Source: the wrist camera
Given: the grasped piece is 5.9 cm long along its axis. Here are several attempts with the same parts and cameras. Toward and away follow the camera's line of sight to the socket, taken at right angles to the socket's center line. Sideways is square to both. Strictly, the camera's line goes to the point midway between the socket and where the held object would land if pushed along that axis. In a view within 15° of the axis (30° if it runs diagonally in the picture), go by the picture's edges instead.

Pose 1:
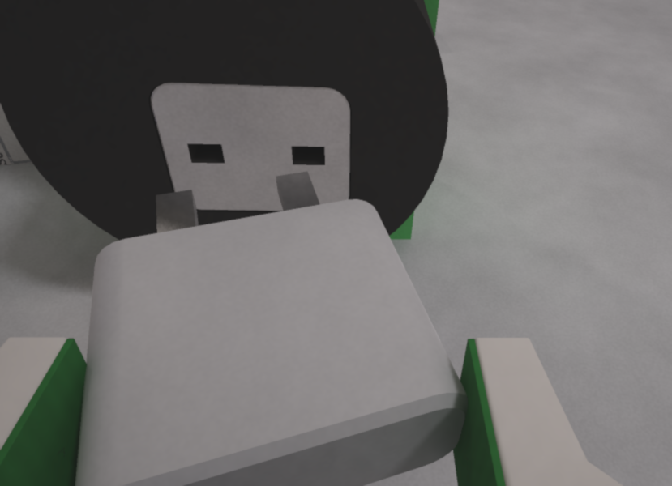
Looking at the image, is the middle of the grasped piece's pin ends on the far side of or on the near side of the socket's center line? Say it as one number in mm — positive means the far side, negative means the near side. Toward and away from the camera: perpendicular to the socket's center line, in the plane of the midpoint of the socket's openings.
-1.3

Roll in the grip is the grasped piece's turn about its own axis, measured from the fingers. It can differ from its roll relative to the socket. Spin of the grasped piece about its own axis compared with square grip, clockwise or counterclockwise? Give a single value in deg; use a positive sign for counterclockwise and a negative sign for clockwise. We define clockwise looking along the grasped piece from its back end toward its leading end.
0
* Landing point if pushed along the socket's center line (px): (247, 146)
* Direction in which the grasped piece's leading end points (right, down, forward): [-0.32, -0.66, 0.68]

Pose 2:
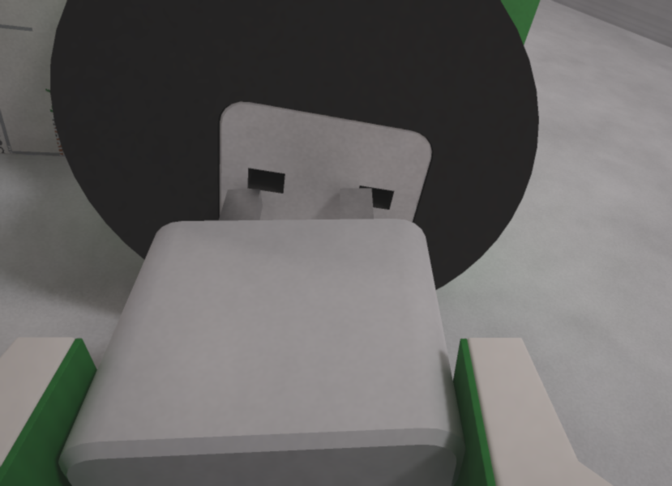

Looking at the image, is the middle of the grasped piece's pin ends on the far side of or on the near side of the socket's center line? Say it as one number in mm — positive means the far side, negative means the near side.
+1.8

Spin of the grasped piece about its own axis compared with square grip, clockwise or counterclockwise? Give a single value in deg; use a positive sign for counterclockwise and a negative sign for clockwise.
0
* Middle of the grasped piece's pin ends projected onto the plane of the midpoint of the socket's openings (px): (301, 193)
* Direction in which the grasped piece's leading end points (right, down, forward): [-0.07, -0.64, 0.76]

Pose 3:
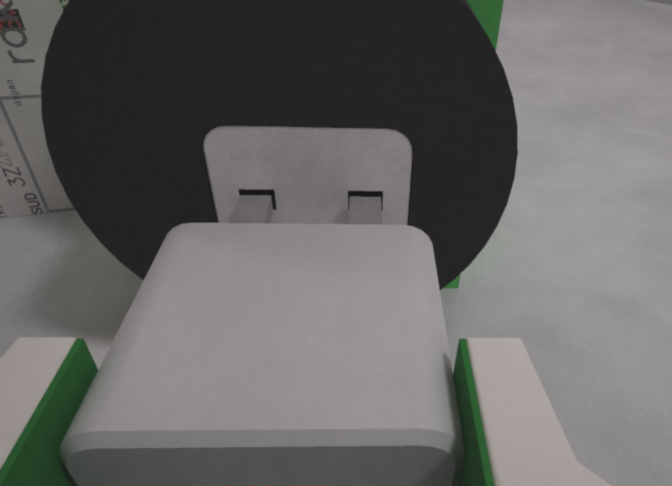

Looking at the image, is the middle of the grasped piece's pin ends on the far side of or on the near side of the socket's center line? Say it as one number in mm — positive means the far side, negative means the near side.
0.0

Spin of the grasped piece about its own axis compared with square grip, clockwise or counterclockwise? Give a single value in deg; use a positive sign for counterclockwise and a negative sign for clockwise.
0
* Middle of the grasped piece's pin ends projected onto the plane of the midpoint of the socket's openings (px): (311, 200)
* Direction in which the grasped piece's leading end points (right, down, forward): [-0.03, -0.61, 0.79]

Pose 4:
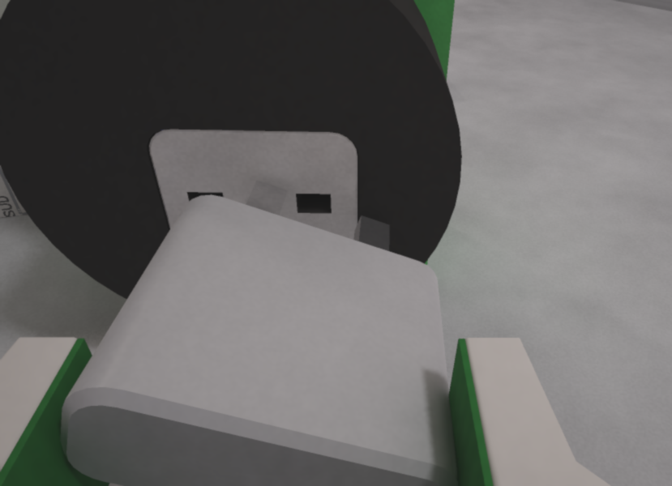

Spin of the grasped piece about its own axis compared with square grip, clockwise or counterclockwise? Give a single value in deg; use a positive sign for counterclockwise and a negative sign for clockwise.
-20
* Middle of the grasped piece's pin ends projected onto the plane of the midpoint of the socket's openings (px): (322, 204)
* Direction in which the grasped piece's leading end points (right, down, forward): [0.01, -0.58, 0.81]

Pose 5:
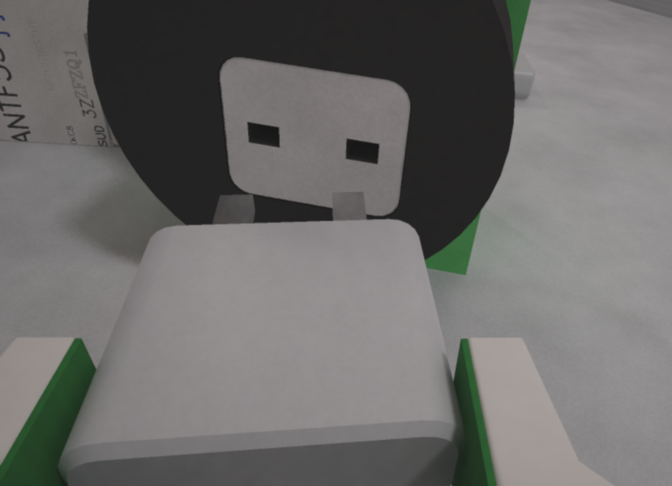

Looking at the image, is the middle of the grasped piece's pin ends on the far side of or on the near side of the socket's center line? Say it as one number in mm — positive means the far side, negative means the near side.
+5.7

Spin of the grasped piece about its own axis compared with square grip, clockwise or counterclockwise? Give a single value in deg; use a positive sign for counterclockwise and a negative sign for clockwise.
0
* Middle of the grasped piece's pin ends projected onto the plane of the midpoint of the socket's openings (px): (312, 169)
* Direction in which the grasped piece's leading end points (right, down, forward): [-0.10, -0.62, 0.78]
